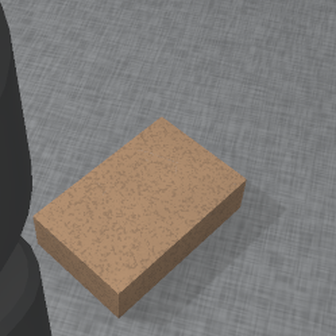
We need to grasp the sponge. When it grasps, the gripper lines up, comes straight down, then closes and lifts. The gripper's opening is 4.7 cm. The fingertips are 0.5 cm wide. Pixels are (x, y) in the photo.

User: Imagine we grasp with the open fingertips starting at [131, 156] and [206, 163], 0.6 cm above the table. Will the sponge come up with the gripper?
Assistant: No.
